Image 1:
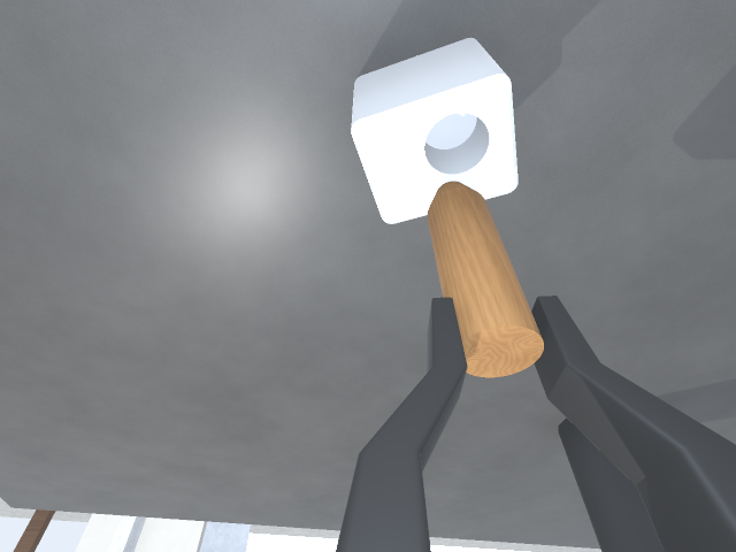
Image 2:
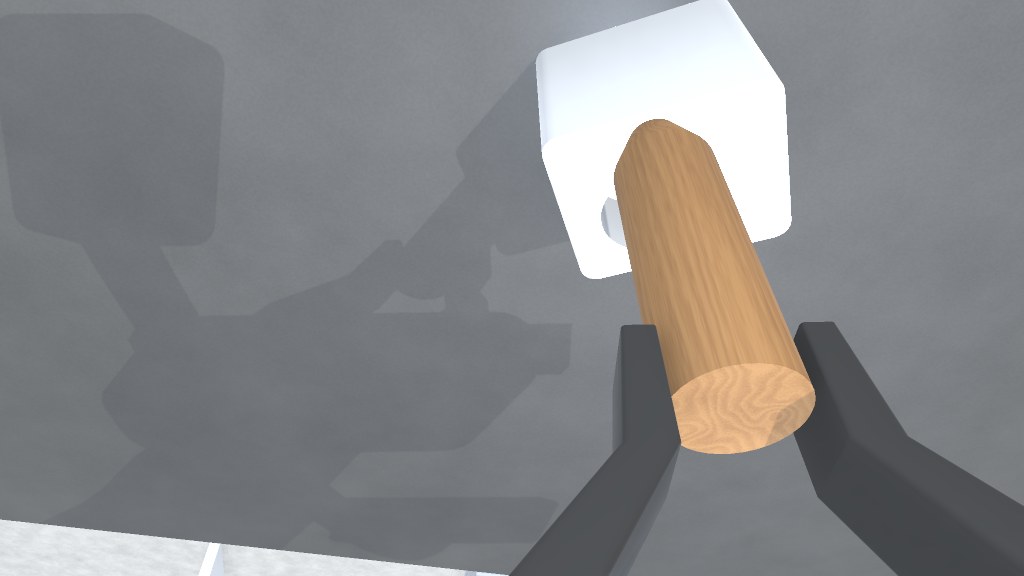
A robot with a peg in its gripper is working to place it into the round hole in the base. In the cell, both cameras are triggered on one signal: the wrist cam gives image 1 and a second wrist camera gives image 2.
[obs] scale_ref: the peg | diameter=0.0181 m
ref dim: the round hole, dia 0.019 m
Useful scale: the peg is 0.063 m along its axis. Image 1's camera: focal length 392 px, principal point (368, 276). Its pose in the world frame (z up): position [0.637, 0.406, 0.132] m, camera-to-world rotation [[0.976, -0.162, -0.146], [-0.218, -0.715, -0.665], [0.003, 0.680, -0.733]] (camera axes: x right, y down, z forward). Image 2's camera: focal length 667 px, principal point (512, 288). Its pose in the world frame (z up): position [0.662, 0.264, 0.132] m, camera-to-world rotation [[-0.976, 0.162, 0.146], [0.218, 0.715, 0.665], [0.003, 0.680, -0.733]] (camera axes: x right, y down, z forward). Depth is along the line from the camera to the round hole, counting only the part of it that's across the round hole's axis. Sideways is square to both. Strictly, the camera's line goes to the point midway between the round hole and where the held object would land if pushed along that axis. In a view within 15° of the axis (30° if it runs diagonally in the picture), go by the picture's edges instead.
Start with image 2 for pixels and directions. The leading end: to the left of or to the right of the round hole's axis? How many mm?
5.1 mm right
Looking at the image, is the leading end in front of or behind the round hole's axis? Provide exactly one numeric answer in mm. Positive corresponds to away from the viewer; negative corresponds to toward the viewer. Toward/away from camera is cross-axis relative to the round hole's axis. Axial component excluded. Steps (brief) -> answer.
Image 2: leading end at (654, 142), round hole at (646, 213)
Image 1: leading end at (451, 194), round hole at (456, 145)
Let g be the gap along the axis, d the offset away from image 2's camera, and s the offset to the right in image 2
s ≈ 5.1 mm
In image 2 it looks -12.7 mm out along the axis: 0.62 g + 0.79 d - 0.02 s = -12.7
In image 1 it looks 13.7 mm out along the axis: 0.46 g - 0.88 d - 0.11 s = 13.7
Solving: g = 0.2 mm, d = -16.1 mm
Answer: -16.1
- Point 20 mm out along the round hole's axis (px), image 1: (469, 178)
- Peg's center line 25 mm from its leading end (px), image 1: (465, 242)
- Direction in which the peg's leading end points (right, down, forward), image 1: [0.00, -0.68, 0.73]
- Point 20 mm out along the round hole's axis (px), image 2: (663, 278)
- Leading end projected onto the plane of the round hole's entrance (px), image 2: (654, 142)
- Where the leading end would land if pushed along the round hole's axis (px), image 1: (451, 194)
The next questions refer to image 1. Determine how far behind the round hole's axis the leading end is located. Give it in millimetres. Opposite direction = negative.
15.7
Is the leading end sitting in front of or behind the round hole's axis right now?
Behind
